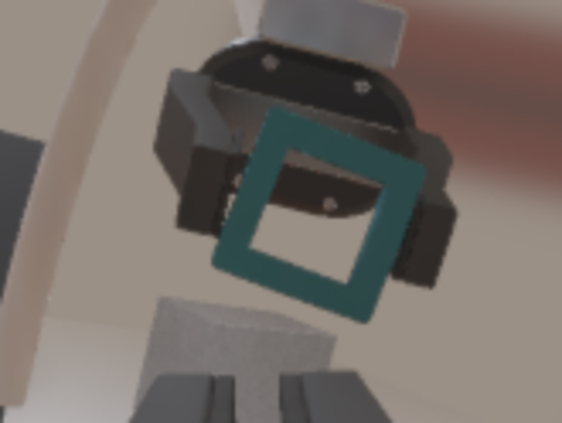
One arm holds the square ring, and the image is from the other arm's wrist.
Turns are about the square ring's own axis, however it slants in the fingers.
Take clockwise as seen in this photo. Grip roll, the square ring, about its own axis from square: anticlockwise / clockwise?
clockwise

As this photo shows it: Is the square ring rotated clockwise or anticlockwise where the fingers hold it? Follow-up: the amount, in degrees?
clockwise, 7°
